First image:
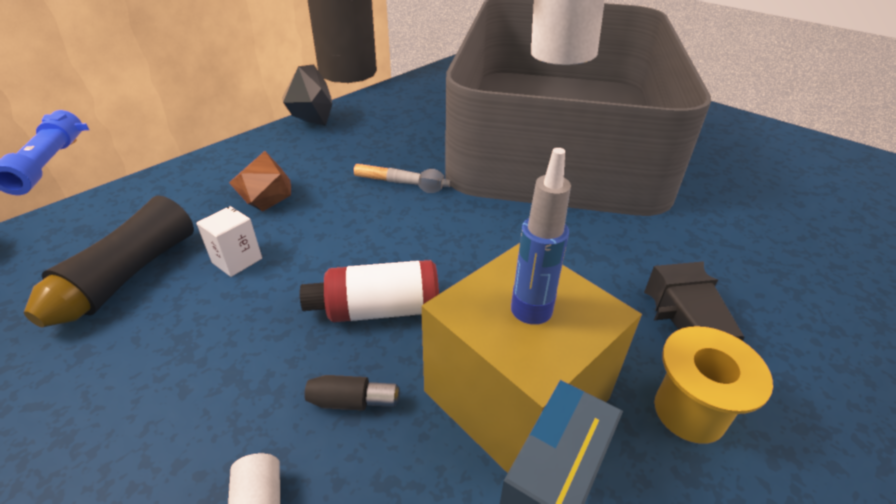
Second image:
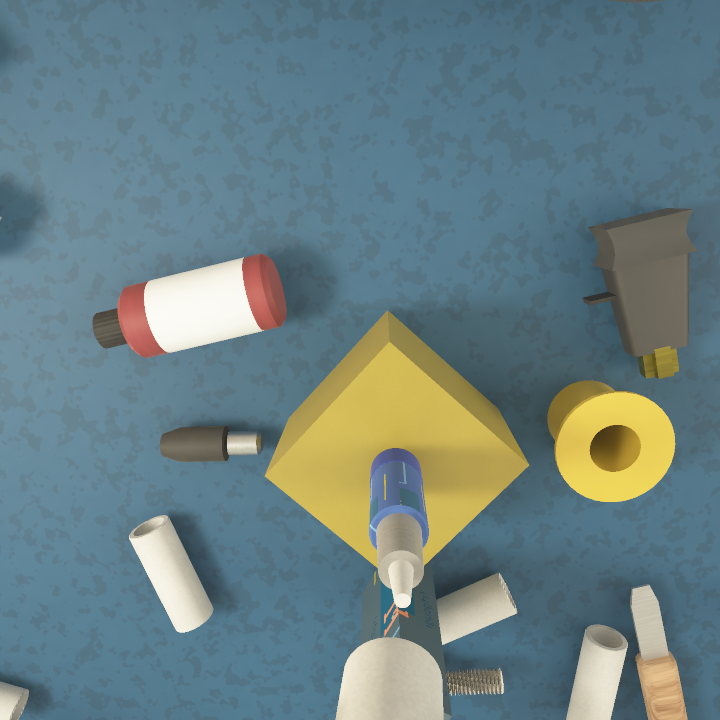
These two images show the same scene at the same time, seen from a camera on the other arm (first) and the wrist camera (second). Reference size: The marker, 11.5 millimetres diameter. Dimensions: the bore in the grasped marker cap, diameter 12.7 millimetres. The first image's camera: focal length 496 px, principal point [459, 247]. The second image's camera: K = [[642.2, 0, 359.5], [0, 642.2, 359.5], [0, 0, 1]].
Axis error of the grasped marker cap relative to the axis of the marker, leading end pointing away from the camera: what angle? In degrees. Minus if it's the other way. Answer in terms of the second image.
0

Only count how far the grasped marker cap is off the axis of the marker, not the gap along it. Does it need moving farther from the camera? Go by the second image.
Yes.

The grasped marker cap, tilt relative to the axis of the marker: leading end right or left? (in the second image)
right

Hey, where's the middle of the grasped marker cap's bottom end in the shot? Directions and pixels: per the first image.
[563, 53]

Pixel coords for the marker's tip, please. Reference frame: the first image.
[559, 150]

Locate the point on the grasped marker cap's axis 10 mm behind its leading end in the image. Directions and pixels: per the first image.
[567, 11]

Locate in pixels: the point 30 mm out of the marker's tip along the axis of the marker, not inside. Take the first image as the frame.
[578, 42]

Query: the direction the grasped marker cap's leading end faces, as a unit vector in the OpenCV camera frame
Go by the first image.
[0.04, 0.77, 0.64]

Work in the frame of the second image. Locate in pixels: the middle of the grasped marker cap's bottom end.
[392, 678]

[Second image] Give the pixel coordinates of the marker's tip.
[402, 600]

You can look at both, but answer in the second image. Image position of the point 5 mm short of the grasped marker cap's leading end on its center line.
[391, 701]

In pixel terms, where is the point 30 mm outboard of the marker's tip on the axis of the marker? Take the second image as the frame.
[408, 712]

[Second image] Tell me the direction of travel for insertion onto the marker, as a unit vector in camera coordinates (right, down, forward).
[0.03, -0.25, 0.97]

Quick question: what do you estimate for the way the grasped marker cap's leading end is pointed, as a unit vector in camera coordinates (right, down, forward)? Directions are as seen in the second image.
[0.10, -0.25, 0.96]

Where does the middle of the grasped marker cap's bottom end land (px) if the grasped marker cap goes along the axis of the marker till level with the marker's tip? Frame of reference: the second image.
[390, 587]

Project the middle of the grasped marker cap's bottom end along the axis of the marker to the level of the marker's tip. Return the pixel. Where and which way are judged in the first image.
[549, 145]

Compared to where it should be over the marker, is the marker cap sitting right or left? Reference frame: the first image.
left

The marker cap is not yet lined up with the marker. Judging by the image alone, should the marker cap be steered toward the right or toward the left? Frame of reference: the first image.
Toward the right
